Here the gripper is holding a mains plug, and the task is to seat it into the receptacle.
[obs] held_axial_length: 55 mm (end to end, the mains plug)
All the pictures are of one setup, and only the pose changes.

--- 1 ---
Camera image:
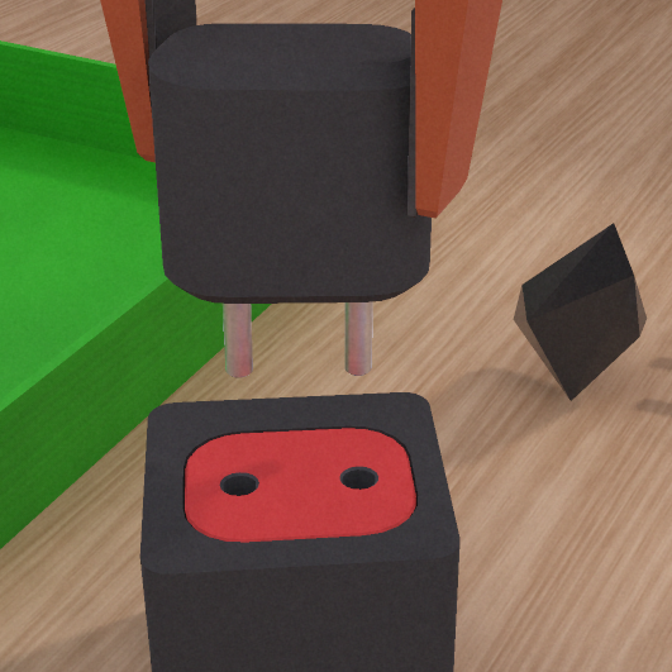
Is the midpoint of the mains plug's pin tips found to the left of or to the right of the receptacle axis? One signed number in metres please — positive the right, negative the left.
0.000

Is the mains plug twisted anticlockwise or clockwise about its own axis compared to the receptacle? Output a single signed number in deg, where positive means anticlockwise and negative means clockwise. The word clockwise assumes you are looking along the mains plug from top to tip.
-2

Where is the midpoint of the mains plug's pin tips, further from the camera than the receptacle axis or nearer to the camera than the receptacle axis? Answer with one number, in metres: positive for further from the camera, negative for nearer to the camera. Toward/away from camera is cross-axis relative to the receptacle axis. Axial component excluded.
+0.011

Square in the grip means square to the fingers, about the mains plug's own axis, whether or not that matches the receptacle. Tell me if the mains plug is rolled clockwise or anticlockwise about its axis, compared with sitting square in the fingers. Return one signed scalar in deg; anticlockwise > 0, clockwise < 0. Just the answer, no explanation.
+26

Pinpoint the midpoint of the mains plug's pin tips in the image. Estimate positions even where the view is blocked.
[299, 371]

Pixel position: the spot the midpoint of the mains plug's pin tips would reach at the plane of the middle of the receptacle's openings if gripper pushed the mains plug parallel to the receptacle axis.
[300, 439]

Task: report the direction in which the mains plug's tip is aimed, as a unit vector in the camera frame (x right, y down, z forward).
[-0.03, 0.83, 0.55]

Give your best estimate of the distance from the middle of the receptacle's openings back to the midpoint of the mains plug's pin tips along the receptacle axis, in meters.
0.013

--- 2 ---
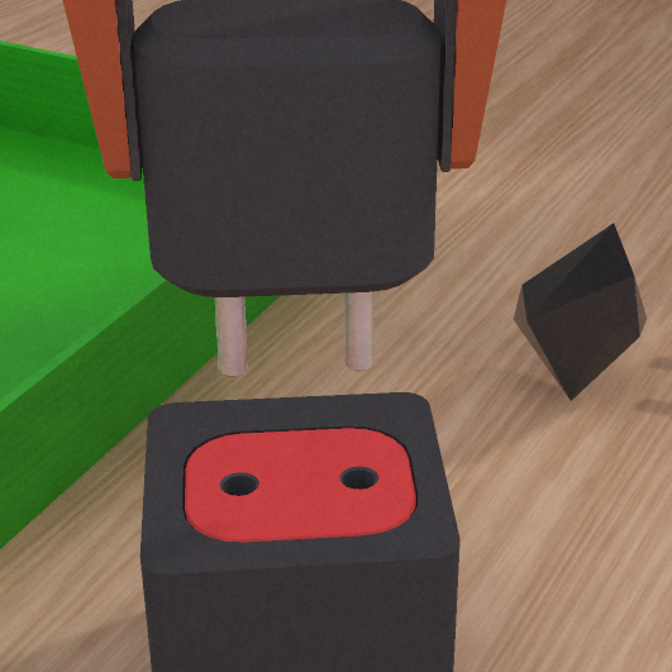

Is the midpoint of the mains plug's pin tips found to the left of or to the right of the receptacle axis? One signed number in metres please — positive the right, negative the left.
0.000

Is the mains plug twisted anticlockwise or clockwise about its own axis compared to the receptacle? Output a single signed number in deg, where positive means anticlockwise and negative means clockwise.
0

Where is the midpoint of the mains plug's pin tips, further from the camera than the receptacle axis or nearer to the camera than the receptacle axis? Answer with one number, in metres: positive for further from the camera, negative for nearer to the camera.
0.000

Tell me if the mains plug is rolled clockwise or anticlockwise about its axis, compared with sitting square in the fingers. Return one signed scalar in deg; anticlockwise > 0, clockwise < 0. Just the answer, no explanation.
0

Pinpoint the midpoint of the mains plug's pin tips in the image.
[296, 368]

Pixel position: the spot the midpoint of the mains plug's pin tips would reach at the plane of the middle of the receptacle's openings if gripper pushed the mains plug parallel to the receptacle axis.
[299, 480]

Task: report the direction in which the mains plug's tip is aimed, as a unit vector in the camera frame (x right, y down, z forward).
[-0.02, 0.83, 0.55]

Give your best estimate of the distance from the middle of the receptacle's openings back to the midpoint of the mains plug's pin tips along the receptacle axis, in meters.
0.021

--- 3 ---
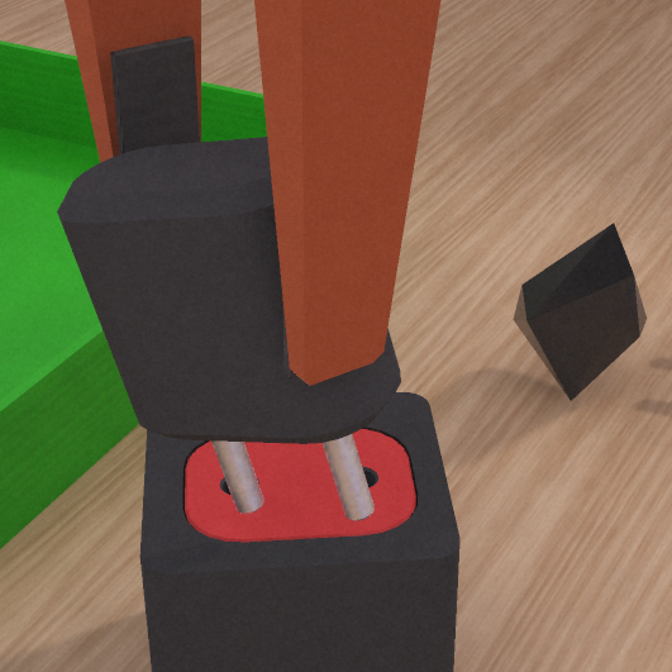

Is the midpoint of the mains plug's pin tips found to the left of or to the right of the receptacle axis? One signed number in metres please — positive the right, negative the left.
+0.001

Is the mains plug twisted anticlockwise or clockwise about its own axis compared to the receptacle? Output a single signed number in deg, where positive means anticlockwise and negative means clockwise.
-32

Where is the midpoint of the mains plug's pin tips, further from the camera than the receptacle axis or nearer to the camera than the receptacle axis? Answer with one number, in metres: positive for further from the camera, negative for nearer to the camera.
-0.018

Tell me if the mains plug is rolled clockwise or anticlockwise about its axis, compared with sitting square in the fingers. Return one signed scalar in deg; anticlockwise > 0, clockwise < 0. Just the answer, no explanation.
+29

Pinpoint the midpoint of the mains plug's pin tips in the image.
[304, 510]

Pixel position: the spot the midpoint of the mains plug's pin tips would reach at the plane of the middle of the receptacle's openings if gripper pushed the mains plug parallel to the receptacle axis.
[305, 552]

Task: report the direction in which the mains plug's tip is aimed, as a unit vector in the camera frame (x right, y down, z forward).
[0.24, 0.85, 0.47]

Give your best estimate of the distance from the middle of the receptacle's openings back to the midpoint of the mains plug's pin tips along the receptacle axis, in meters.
0.008

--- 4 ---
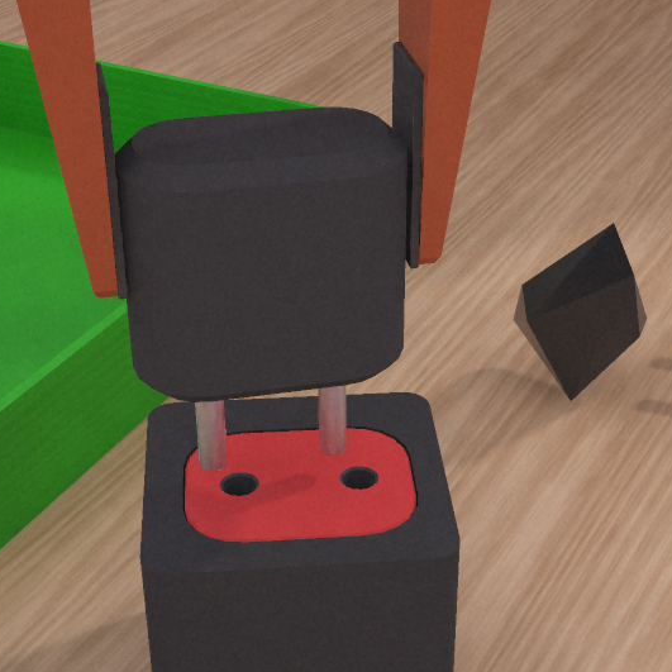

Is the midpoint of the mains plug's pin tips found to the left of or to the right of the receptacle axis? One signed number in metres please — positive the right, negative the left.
-0.004

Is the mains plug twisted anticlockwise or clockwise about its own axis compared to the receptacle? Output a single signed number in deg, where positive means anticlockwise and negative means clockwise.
+8

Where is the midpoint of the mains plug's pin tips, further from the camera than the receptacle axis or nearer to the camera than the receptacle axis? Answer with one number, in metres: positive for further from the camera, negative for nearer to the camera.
+0.001

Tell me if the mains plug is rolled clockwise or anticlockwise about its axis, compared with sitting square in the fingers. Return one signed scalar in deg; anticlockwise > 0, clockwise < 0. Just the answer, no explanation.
0

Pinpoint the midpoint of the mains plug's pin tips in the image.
[273, 457]

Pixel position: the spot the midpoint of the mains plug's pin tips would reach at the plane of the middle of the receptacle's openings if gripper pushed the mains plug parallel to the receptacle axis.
[274, 478]

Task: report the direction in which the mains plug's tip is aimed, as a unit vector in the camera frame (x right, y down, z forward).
[-0.02, 0.83, 0.55]

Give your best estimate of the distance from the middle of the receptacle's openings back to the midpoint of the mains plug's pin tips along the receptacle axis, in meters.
0.004

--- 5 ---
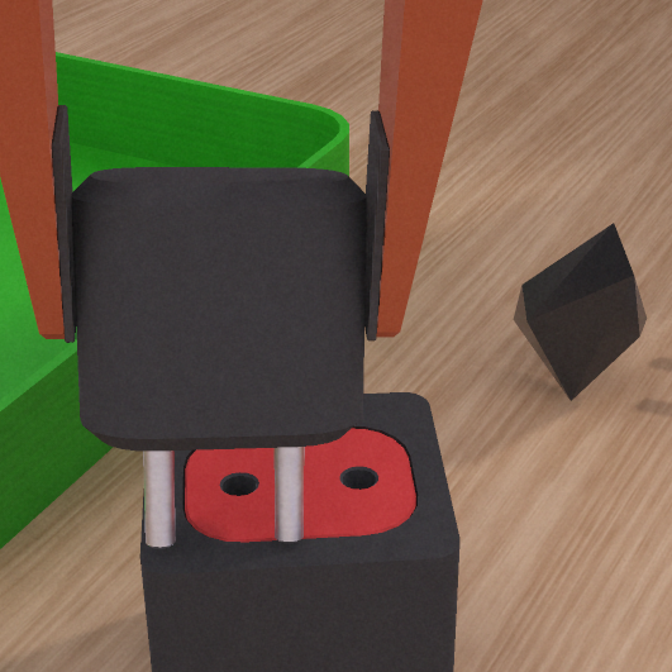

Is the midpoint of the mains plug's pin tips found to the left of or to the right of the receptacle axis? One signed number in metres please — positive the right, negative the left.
-0.012

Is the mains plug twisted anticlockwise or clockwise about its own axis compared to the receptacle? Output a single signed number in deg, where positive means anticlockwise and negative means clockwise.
+3

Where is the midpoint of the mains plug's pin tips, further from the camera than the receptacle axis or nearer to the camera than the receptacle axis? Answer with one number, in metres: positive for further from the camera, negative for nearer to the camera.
-0.016

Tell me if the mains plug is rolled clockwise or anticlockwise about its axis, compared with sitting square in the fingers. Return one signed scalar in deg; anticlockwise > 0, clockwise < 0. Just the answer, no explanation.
+1

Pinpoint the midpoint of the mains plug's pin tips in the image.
[225, 542]

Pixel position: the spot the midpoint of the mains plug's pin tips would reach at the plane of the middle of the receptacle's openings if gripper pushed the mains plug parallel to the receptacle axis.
[225, 547]

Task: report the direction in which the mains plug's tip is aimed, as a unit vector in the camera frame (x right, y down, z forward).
[-0.03, 0.96, 0.28]

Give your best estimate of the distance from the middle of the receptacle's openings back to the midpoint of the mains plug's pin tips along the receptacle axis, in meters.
0.001

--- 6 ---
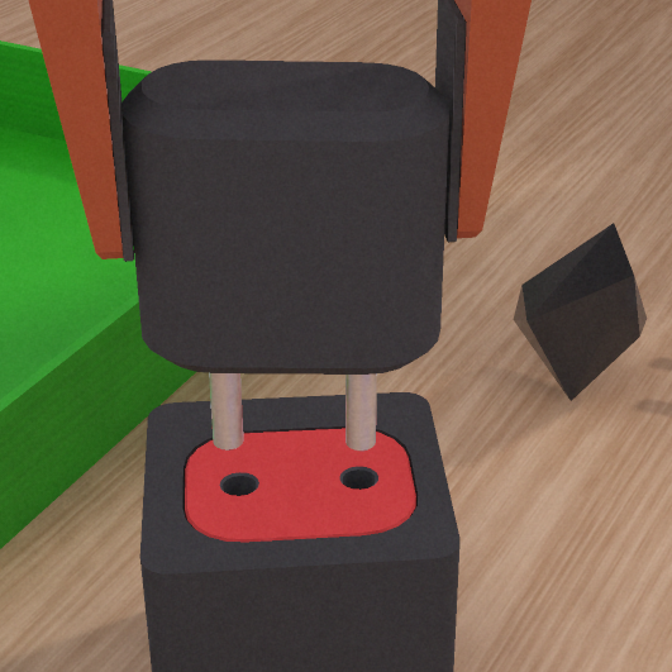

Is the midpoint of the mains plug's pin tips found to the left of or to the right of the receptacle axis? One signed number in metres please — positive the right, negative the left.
-0.001

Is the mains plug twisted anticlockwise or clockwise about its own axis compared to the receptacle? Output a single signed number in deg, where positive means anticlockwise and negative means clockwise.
-5

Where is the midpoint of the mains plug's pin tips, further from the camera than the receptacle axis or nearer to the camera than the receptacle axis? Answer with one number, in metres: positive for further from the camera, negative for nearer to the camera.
-0.015

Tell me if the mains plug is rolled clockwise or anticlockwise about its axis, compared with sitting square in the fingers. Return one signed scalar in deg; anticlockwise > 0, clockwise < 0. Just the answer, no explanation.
-8

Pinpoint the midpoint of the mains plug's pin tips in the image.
[294, 444]

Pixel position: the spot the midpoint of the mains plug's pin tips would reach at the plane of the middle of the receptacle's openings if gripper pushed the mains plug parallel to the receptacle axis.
[297, 540]

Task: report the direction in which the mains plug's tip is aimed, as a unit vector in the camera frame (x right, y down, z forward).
[-0.03, 0.83, 0.56]

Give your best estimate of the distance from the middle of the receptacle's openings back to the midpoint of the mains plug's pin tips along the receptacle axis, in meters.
0.018
